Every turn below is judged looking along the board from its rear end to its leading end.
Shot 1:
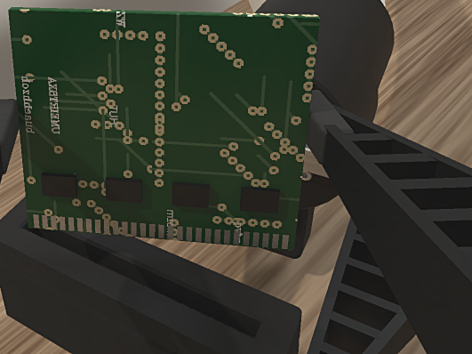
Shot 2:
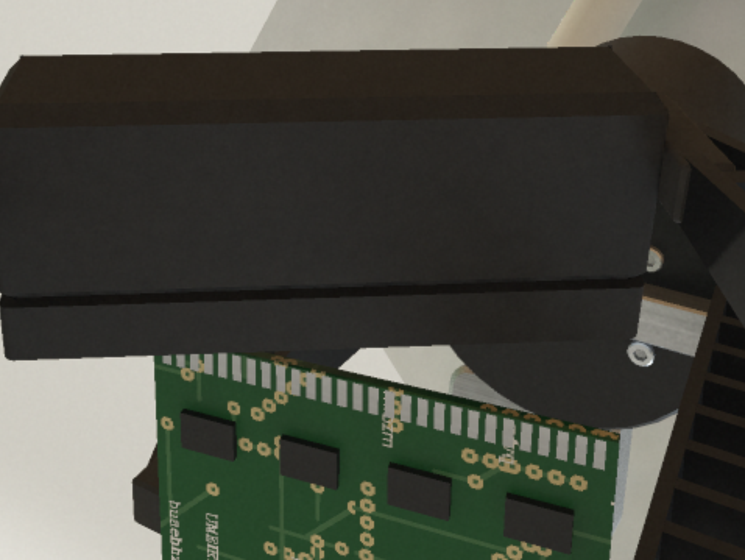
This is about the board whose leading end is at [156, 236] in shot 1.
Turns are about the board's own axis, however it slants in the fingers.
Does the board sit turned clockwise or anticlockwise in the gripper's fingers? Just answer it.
clockwise
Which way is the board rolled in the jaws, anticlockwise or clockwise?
clockwise
